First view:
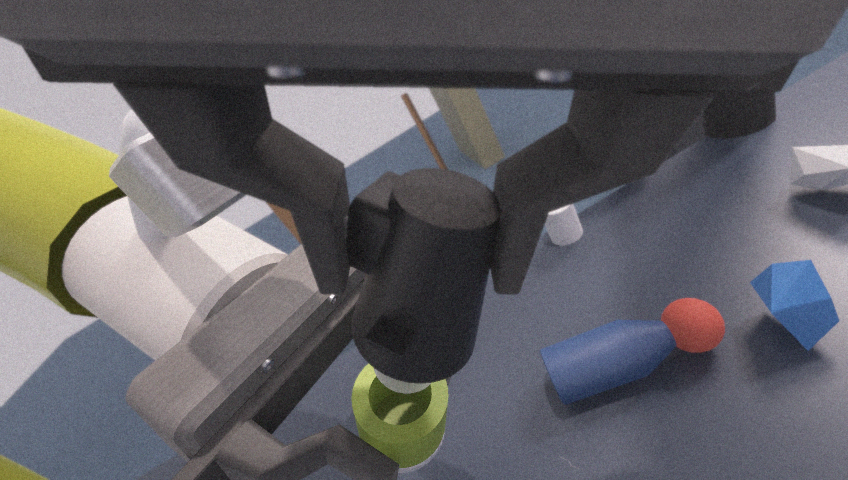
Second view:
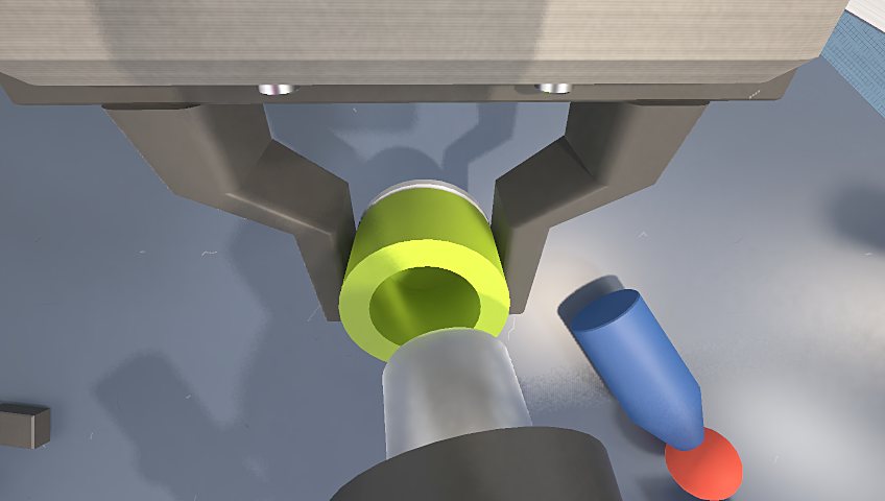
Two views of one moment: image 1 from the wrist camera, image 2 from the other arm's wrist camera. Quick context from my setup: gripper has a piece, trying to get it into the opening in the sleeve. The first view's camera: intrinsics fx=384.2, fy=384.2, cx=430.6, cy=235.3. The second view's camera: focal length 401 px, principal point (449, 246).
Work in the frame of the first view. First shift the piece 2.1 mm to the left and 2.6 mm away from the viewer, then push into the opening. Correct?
Not yet. That move goes the wrong way. Tilt the piece's back end 9.7° to the left, pivoting on its tip. Shift the piece 2.1 mm to the left and 2.6 mm toward the viewer. Then push it straight in.
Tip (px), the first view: (405, 364)
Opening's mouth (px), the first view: (400, 392)
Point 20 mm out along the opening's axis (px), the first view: (398, 360)
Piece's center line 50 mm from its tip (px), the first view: (434, 248)
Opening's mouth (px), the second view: (425, 311)
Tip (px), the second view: (446, 365)
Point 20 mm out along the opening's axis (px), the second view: (426, 400)
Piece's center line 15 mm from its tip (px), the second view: (464, 458)
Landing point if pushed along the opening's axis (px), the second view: (442, 311)
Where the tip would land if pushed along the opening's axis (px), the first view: (406, 385)
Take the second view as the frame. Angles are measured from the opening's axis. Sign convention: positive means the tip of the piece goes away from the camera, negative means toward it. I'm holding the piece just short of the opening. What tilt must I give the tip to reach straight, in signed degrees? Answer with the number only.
7.3
